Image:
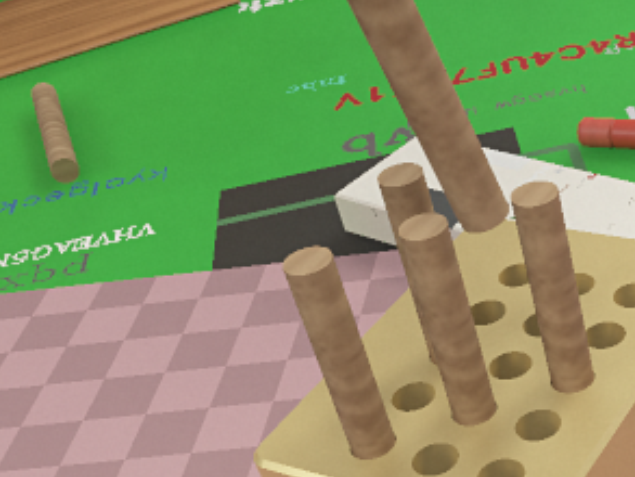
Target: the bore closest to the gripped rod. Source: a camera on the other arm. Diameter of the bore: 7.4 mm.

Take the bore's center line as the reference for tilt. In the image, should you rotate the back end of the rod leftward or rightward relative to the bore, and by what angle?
Rightward, 11°

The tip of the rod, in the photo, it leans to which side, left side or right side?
right

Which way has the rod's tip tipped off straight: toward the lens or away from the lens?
Away from the lens, by 3°.

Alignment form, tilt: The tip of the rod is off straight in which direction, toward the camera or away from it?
The tip is off straight by 3° away from the camera.

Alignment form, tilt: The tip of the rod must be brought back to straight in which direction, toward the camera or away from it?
The tip must be brought back 3° toward the camera.
